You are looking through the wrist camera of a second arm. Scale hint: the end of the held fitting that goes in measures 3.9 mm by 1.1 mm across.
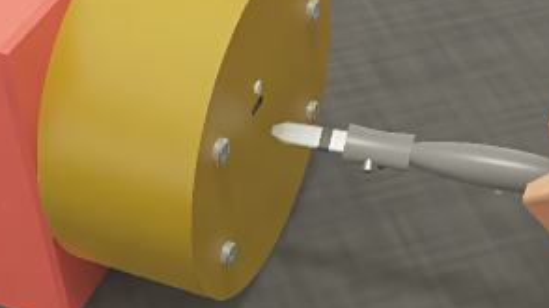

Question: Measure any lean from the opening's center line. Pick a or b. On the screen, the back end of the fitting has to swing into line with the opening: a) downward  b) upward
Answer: a

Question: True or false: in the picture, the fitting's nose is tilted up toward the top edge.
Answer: False

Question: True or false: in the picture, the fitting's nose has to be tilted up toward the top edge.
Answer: True

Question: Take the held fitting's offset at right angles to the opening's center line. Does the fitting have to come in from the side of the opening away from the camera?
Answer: Yes

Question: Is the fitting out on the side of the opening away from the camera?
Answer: Yes

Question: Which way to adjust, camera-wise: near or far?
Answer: Near.

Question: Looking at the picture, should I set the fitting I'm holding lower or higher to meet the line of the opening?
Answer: higher

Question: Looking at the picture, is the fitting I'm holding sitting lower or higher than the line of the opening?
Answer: lower

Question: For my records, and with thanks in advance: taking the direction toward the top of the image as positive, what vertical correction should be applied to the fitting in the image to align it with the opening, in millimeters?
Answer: +3 mm

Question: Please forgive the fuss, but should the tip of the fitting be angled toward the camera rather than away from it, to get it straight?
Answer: No

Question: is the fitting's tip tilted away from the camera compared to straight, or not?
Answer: no

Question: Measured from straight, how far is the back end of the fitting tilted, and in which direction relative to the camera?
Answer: 4.5°, away from the camera
